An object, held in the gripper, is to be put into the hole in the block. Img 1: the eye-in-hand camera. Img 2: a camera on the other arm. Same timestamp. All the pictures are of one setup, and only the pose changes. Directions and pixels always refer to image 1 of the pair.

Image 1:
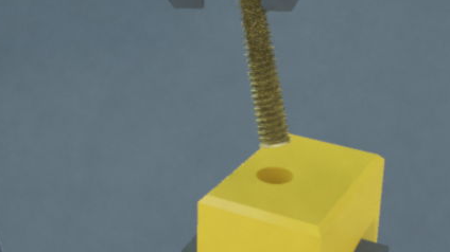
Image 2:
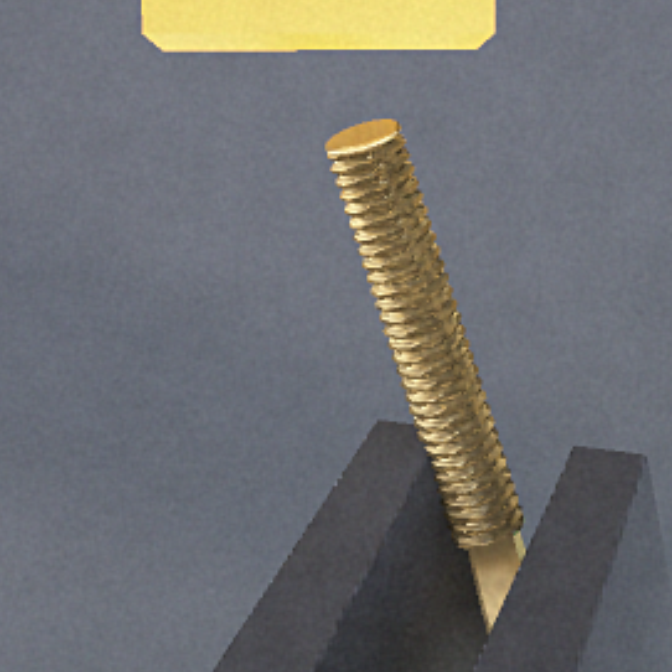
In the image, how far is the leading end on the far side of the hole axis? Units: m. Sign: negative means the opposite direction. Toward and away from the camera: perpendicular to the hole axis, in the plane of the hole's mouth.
-0.001
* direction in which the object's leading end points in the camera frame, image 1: [0.16, 0.99, 0.05]

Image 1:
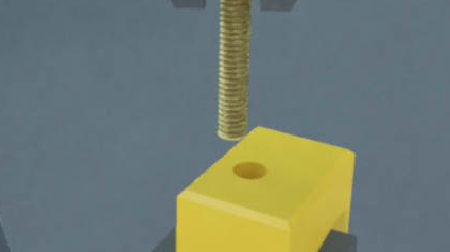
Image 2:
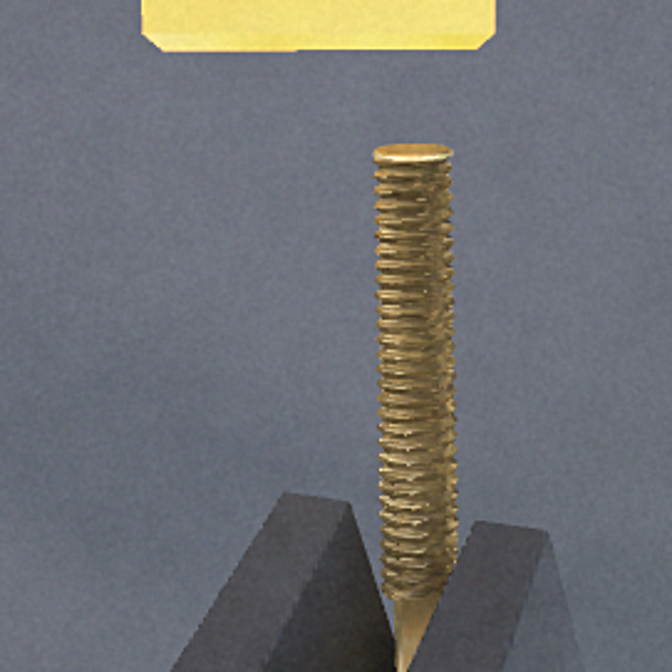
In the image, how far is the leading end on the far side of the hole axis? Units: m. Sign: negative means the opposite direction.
0.000
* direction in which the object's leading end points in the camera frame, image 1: [-0.03, 0.94, 0.34]

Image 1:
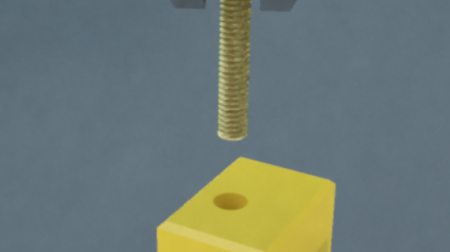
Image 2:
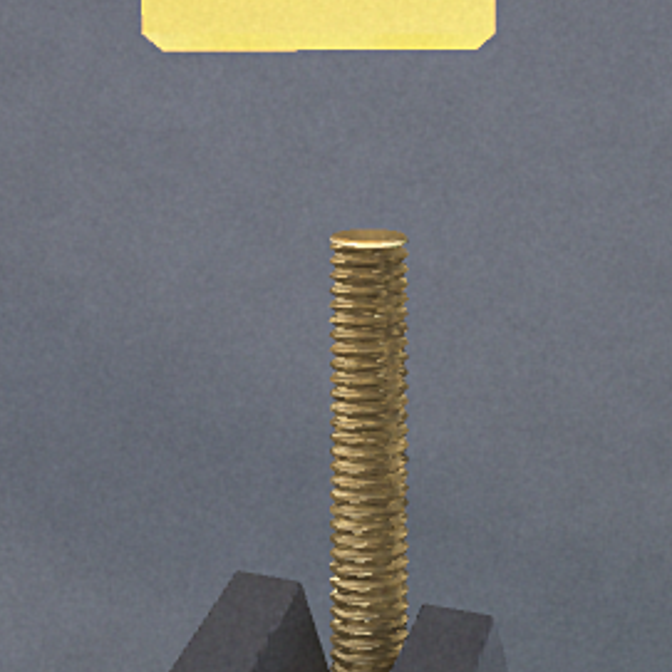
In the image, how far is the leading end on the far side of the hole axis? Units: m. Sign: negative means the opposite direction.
0.000
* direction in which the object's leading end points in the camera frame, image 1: [-0.03, 0.94, 0.34]

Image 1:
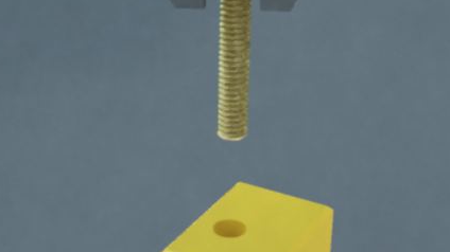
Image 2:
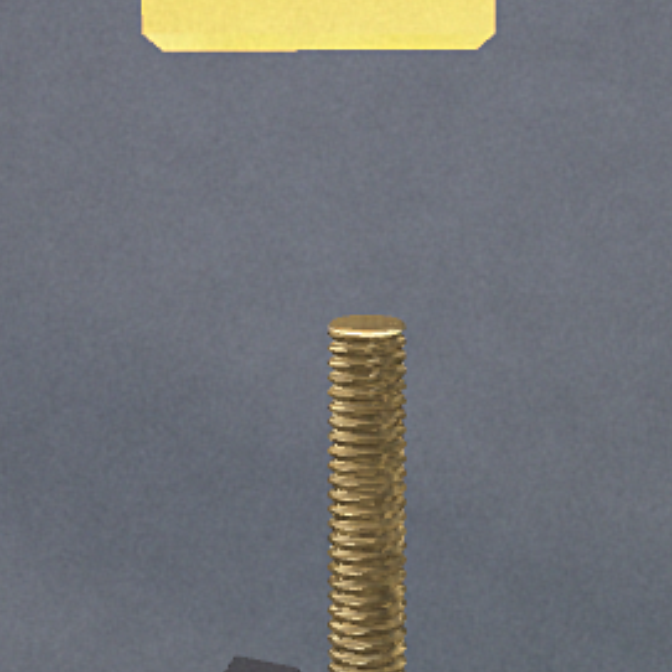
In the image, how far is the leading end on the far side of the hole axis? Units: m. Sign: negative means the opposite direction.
0.000
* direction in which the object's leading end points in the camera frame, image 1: [-0.03, 0.94, 0.34]

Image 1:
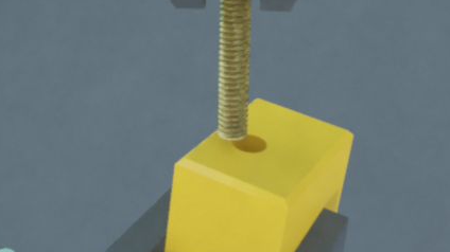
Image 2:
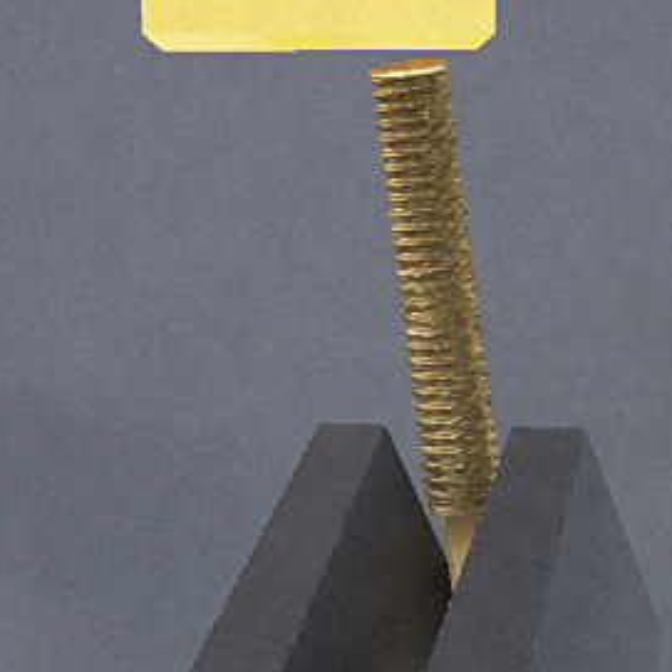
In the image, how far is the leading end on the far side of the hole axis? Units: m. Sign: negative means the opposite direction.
-0.001
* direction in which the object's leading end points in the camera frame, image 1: [-0.03, 0.94, 0.34]
